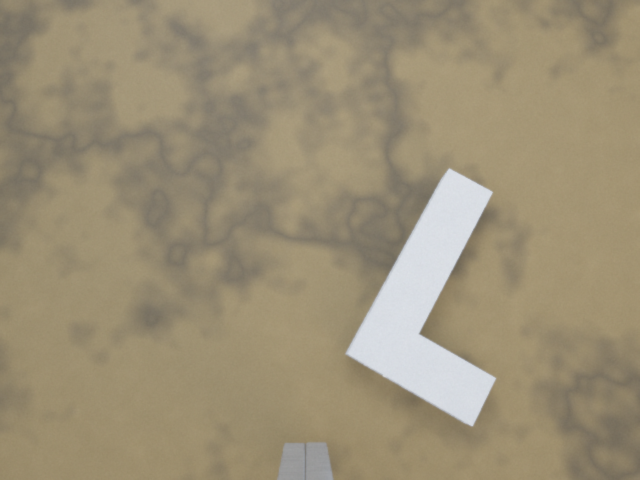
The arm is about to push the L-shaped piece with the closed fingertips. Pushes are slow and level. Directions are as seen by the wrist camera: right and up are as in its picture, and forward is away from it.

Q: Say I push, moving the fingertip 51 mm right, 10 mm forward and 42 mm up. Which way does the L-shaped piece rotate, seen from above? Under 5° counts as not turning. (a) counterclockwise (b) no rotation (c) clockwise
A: a

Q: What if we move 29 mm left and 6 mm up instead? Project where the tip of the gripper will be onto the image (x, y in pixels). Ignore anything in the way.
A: (211, 441)
